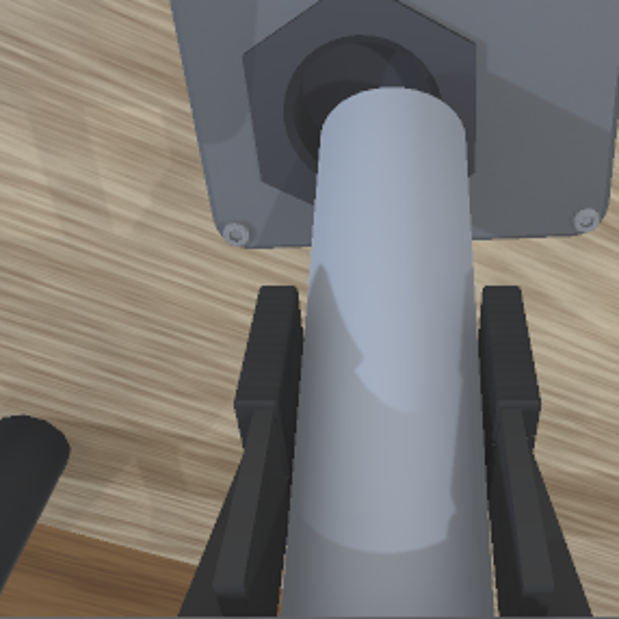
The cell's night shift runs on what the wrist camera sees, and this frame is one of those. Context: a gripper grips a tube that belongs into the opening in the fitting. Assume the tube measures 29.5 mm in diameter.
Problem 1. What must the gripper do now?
Tilt the tube's tail end 2° left and 25° closer to the camera, pivoting on its tip. Move the tube 6.5 mm left and 2.7 mm closer to the camera. Then push it straight in.
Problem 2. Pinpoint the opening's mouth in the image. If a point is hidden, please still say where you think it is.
(363, 117)
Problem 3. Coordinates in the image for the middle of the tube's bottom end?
(393, 143)
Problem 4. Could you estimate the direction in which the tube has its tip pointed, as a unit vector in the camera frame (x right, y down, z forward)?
[0.00, -0.84, 0.54]
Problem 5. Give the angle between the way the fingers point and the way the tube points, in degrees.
16°
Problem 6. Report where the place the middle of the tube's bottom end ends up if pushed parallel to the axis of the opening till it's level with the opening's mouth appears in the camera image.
(393, 132)
